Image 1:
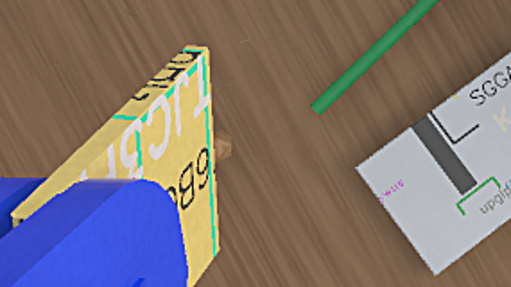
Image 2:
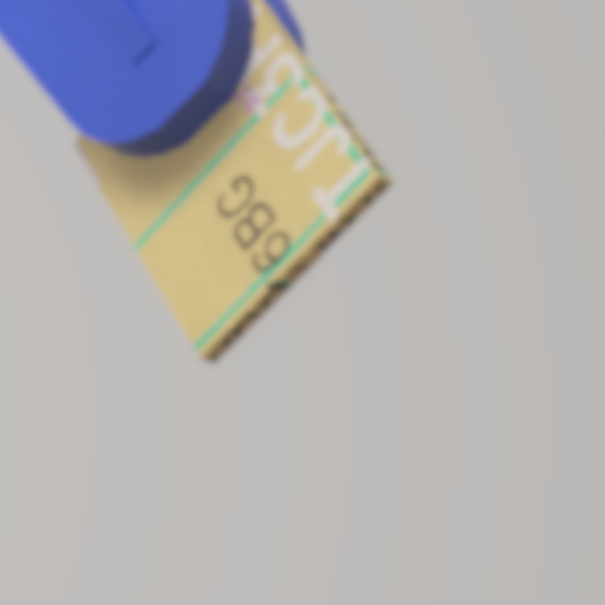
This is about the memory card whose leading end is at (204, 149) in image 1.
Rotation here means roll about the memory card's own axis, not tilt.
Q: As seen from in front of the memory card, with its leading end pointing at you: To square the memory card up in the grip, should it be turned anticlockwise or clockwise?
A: clockwise

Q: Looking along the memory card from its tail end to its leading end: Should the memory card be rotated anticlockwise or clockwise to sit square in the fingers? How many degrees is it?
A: 5° anticlockwise
